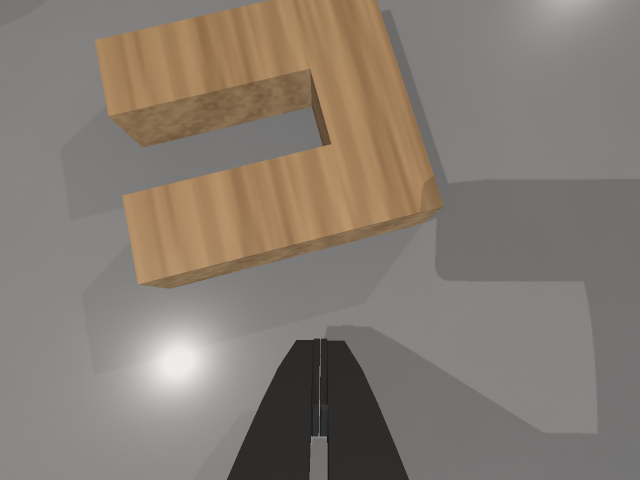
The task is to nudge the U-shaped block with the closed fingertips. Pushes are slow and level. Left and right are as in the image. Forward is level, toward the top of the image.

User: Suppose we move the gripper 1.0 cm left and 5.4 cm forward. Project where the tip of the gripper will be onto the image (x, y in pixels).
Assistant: (290, 186)

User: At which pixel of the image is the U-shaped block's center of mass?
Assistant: (278, 133)

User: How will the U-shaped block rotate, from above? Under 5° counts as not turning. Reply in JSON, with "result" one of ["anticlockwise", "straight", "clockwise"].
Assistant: {"result": "straight"}
